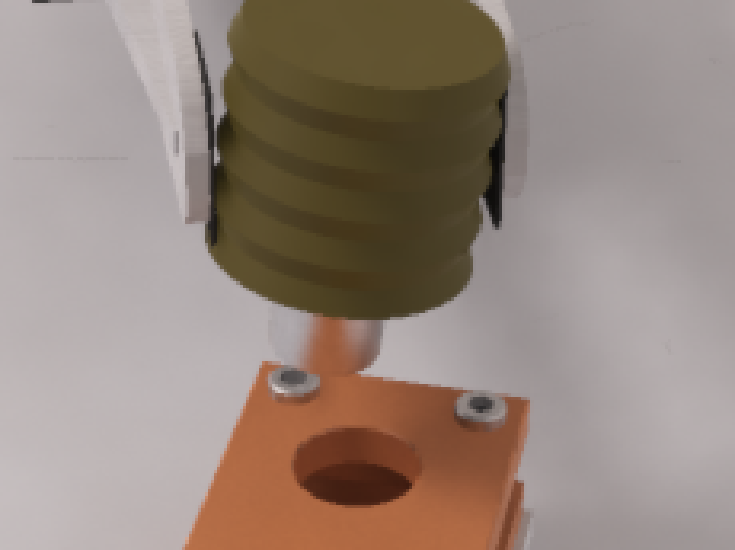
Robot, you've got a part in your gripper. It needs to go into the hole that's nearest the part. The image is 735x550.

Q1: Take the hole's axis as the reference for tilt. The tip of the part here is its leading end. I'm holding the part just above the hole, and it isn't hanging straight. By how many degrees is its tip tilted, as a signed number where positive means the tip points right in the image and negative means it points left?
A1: -7°
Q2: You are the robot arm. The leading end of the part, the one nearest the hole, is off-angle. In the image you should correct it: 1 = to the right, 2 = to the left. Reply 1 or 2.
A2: 1
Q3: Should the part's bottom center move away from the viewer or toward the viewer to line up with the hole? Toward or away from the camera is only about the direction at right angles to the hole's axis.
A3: toward
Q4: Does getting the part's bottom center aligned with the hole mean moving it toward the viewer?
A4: yes
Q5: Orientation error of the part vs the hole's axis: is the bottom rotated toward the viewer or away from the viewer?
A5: toward
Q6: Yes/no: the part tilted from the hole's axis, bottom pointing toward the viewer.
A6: yes
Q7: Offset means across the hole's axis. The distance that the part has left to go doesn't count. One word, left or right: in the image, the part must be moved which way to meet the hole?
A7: right
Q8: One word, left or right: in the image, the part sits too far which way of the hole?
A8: left
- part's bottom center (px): (323, 345)
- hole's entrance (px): (356, 464)
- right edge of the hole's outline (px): (420, 465)
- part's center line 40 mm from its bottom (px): (371, 39)
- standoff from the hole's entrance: 16 mm
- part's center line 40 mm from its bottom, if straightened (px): (324, 45)
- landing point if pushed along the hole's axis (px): (322, 453)
